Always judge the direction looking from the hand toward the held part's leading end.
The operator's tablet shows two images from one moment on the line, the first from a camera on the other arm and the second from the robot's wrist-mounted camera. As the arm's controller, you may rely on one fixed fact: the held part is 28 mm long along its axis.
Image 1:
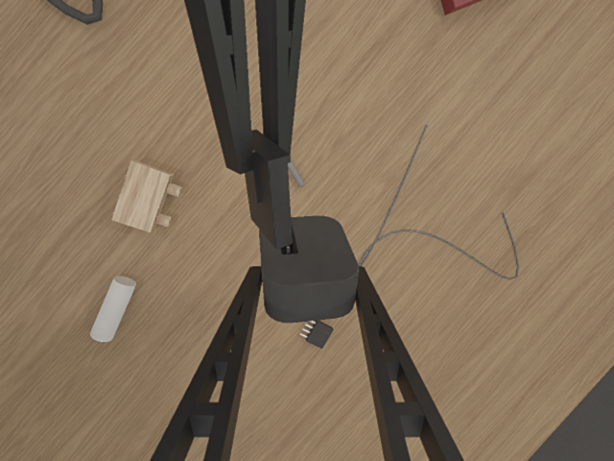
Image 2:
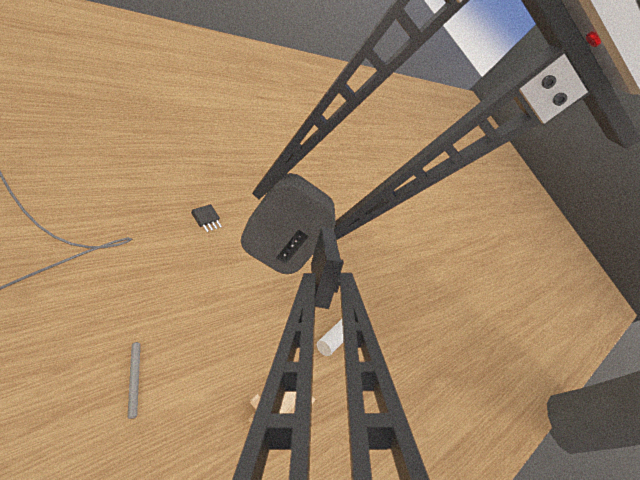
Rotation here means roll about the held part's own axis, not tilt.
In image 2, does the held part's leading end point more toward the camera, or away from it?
away
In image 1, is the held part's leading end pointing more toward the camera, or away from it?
away
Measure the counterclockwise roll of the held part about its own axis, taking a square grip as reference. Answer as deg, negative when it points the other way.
-15
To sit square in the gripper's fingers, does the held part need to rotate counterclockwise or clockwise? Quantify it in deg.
counterclockwise, 15°
